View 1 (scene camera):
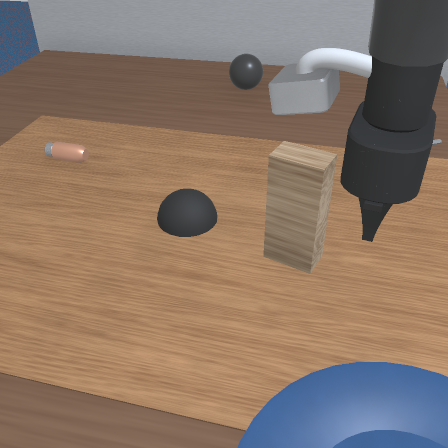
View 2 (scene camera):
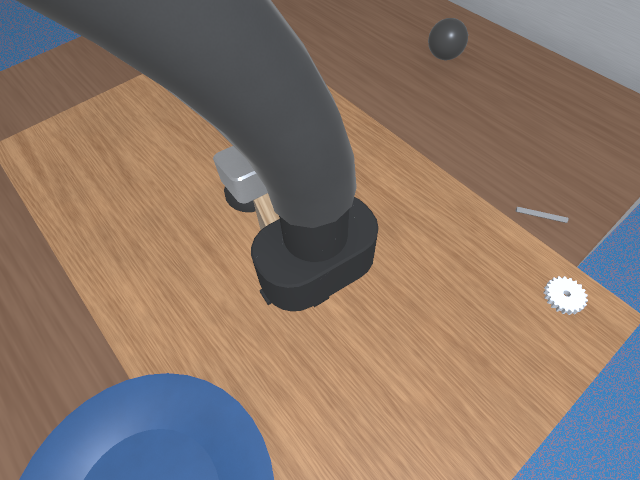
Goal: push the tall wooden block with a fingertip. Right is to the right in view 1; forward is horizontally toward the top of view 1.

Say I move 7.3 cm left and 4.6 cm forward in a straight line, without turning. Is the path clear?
No
